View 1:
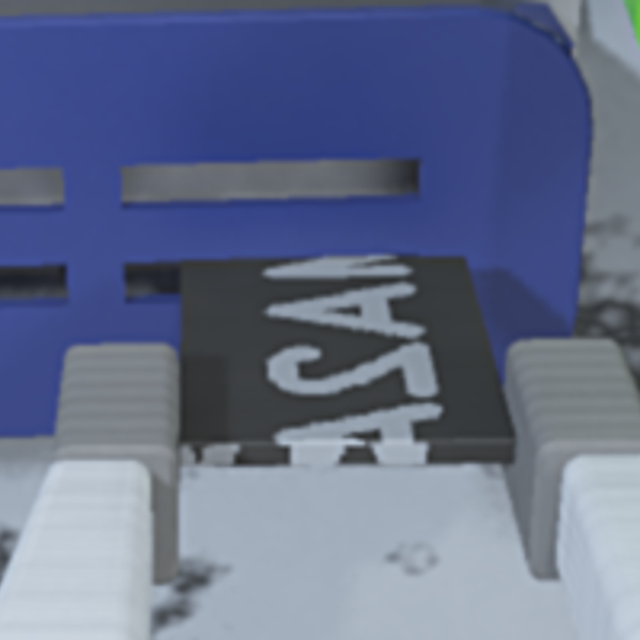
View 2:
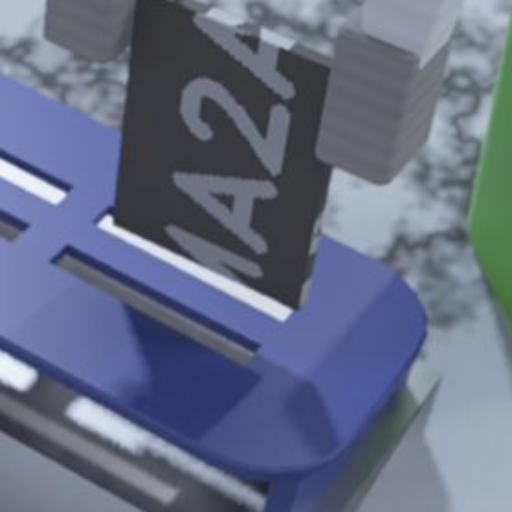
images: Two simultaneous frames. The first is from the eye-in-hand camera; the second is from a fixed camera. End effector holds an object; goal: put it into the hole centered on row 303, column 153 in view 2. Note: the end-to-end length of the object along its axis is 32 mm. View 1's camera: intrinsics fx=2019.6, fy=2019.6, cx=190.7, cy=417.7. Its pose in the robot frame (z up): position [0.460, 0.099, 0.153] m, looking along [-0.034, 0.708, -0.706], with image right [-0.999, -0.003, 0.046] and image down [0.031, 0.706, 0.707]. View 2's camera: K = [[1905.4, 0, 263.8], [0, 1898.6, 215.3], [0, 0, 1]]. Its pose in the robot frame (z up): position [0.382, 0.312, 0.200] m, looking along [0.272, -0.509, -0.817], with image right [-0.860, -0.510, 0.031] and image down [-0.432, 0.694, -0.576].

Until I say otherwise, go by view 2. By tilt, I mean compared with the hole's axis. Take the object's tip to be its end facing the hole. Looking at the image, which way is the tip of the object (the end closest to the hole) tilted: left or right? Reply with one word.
right

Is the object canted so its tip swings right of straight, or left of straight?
Right

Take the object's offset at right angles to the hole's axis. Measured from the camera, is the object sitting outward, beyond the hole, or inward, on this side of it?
Outward

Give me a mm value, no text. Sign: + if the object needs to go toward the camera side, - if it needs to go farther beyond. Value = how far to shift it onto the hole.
1.8

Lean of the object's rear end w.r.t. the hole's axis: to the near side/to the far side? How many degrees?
1.1° to the far side
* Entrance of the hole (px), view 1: (271, 279)
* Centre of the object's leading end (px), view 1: (323, 267)
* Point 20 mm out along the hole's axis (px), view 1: (291, 385)
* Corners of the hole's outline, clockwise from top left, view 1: (123, 262), (418, 254), (416, 296), (124, 304)
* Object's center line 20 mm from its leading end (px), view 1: (337, 376)
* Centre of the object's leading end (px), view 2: (207, 264)
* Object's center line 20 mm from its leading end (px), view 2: (229, 120)
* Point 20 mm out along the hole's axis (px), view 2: (179, 167)
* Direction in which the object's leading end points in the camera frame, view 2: [-0.13, 0.77, 0.63]
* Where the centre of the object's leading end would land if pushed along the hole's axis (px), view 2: (199, 301)
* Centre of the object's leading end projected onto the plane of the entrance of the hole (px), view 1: (316, 240)

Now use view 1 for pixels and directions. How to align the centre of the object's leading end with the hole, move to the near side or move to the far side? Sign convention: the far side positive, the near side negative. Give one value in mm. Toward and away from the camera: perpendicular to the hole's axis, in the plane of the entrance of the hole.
2.7

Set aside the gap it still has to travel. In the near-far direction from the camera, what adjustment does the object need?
Move it farther from the camera.
